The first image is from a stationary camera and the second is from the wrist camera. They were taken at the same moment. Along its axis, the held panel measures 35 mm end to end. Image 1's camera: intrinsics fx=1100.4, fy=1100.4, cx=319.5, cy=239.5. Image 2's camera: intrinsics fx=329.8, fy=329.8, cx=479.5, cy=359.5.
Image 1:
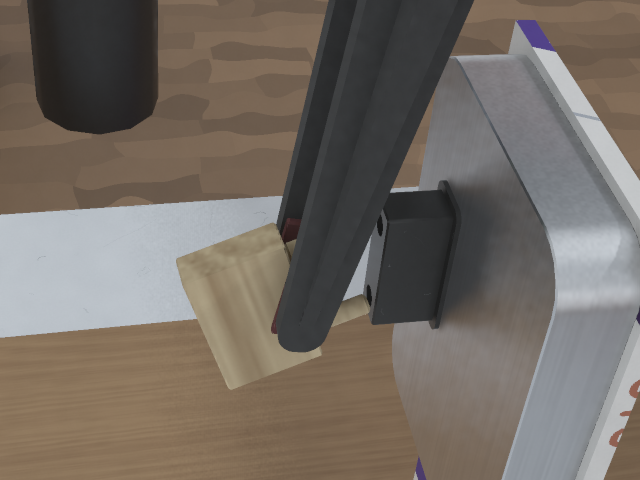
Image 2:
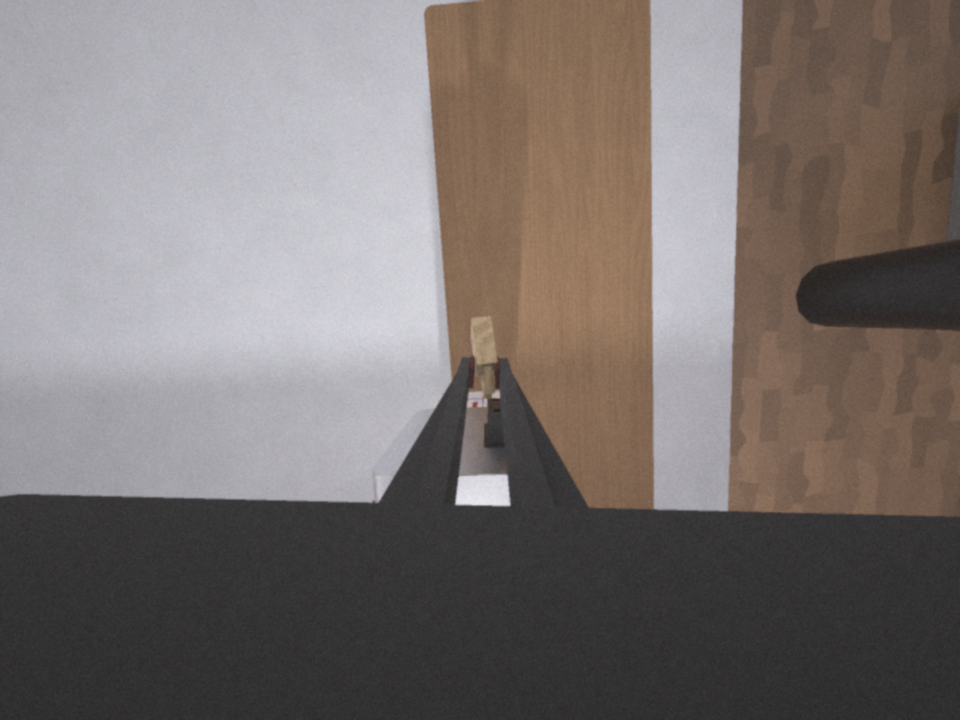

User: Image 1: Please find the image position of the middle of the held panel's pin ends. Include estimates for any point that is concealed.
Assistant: (357, 268)

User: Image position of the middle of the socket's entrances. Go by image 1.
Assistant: (374, 261)

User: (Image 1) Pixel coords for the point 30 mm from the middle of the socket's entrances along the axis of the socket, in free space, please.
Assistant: (237, 270)

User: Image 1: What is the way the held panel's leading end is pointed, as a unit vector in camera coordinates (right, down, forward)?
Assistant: [0.93, -0.35, 0.06]

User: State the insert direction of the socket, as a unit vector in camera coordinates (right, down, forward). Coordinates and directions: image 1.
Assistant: [0.98, -0.06, 0.19]

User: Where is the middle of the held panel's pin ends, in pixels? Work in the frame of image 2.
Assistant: (489, 396)

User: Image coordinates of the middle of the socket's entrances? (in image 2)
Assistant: (496, 404)

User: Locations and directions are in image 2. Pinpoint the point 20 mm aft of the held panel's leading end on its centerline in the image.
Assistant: (483, 356)

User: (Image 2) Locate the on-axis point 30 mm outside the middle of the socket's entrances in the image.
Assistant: (494, 343)

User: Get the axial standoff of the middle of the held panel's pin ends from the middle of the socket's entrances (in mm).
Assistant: 4.8 mm

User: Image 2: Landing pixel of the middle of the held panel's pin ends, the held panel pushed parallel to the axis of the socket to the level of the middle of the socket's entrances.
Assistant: (489, 405)

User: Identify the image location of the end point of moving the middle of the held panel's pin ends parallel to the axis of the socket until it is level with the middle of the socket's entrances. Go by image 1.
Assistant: (378, 266)

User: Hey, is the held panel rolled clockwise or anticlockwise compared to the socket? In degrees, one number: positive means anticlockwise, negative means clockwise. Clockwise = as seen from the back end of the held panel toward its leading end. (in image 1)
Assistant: 5

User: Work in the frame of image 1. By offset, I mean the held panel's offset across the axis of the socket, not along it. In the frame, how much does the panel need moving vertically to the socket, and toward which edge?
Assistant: 1.3 mm, toward the top edge

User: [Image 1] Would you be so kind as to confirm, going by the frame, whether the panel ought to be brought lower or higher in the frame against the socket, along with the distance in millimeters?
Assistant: Higher, 1.3 mm

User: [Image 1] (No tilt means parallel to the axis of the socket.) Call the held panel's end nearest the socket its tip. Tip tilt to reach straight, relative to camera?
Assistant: 8° away from the camera.

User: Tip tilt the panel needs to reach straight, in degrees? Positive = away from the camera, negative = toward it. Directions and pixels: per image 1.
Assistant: +8°

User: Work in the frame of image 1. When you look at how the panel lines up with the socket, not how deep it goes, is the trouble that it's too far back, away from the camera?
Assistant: No

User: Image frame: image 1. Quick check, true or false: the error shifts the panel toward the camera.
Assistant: True

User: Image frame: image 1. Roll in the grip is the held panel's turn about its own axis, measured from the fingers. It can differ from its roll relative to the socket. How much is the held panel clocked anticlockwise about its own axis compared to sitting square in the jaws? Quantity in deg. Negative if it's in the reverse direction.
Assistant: 2

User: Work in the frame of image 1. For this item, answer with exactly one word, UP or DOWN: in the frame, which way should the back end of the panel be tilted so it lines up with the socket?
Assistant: UP

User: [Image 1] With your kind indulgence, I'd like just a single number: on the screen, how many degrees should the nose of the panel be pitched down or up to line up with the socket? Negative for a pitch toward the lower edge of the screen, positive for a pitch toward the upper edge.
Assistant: -17°

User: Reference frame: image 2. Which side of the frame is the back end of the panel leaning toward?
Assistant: Left

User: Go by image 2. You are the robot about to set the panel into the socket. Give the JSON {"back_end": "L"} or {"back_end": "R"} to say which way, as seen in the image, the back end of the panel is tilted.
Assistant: {"back_end": "L"}

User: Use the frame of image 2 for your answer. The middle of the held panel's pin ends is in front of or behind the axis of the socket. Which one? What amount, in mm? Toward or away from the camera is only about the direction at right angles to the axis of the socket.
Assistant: in front, 1.7 mm

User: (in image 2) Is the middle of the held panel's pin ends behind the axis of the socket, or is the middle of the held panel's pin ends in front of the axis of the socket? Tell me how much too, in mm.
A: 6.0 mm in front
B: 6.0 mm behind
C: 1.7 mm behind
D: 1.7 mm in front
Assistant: D
